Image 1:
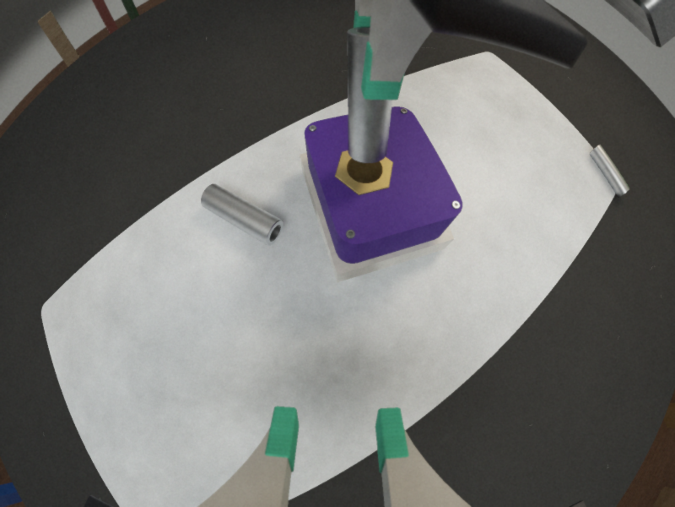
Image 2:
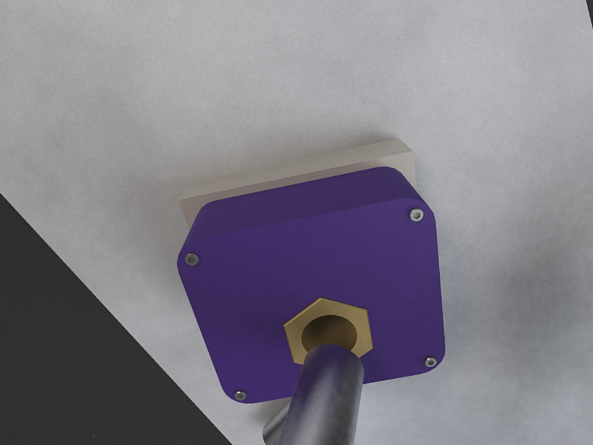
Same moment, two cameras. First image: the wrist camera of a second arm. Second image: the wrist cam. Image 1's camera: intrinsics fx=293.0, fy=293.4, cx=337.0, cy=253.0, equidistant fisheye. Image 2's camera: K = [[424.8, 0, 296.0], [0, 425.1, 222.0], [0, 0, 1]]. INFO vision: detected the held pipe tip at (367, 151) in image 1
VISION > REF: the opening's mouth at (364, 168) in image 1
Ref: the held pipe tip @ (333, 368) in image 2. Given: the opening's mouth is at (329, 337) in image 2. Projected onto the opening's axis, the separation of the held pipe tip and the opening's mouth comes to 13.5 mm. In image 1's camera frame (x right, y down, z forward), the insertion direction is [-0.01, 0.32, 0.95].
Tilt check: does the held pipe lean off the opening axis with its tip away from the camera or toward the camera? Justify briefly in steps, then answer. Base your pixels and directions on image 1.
Tip at (367, 151)
20 mm back along its center line: (369, 113)
If it were straight, that would be at (371, 121)
The difference has a component of 8.6 px away from the camera
At about 1.65 px/mm, that's 8.6 / 1.65 = 5.2 mm
Its tail end leans asin(5.2 / 20) = 15° that way, so its tip points toward the camera
=> Toward

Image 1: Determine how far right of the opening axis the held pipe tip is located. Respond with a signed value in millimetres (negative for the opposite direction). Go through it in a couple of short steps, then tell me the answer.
Tip at (367, 151), opening at (364, 168)
Gap along the axis ≈ 13.5 mm
Pushed straight in, it lands at (364, 168)
Its miss has a component of 0.0 px left
Scale that way ≈ 2.02 px/mm
Offset = 0.0 / 2.02 = 0.0 mm
=> 0.0

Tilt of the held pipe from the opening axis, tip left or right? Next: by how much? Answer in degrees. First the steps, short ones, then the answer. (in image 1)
Tip at (367, 151)
20 mm back along its center line: (369, 113)
If it were straight, that would be at (371, 121)
The difference has a component of 3.9 px left
At about 2.46 px/mm, that's 3.9 / 2.46 = 1.6 mm
Its tail end leans asin(1.6 / 20) = 5° that way, so its tip points right
=> 5° right

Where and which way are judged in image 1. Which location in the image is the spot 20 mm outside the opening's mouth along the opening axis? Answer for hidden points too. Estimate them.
(368, 142)

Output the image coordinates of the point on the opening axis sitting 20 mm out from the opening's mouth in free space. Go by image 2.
(336, 385)

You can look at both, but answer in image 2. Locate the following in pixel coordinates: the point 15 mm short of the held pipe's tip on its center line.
(324, 409)

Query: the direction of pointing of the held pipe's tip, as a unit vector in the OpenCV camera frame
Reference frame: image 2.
[0.24, -0.41, 0.88]

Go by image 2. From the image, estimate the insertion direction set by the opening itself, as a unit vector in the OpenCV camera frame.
[-0.03, -0.41, 0.91]

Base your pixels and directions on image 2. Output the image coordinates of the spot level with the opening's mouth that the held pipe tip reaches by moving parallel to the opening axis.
(329, 337)
